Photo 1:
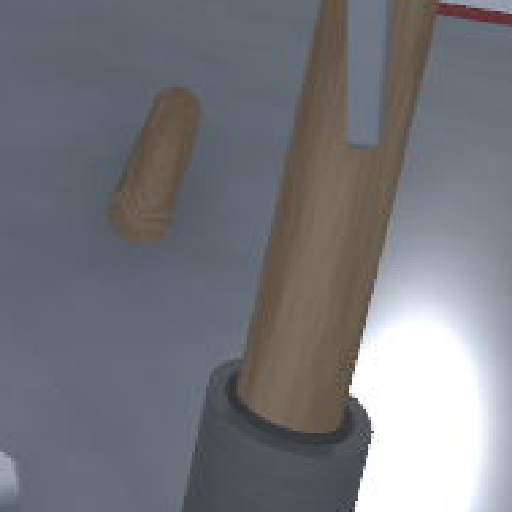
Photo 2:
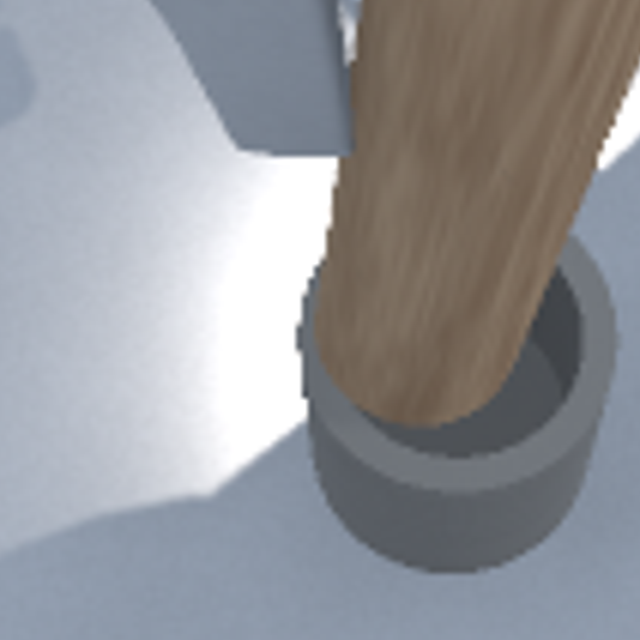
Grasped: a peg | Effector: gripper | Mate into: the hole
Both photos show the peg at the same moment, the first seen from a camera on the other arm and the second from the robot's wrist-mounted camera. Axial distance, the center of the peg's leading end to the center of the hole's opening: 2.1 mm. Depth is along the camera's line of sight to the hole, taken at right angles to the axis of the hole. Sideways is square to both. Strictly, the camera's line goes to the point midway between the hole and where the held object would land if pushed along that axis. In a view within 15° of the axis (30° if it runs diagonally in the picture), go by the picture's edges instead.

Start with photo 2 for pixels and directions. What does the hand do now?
Tilt the peg's upper end 4° left, pivoting on its bottom. Move the peg 0.30 cm right. Then push it straight in.
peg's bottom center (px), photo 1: [289, 402]
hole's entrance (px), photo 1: [289, 404]
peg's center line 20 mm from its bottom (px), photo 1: [318, 272]
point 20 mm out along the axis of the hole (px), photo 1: [316, 281]
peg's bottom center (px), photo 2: [417, 327]
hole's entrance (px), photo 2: [458, 336]
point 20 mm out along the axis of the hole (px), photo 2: [464, 249]
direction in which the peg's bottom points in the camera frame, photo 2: [-0.21, 0.25, 0.94]
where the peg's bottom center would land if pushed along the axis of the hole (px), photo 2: [417, 335]
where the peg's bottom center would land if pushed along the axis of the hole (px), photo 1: [286, 415]

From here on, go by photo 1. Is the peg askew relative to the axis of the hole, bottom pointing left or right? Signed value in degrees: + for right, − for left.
0
